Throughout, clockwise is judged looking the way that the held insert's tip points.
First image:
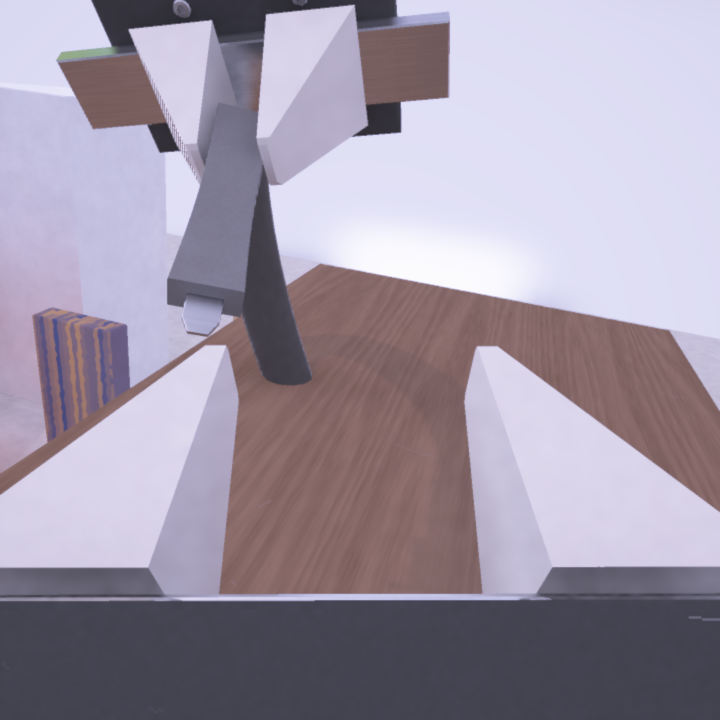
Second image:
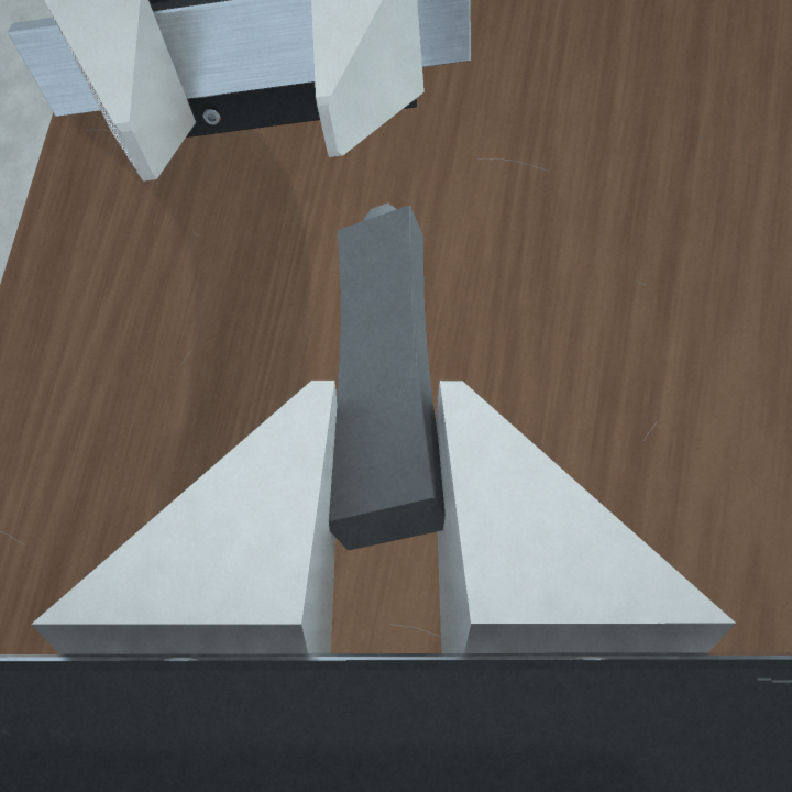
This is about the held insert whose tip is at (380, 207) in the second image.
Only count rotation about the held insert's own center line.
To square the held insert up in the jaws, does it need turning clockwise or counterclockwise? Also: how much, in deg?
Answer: Clockwise, 21°
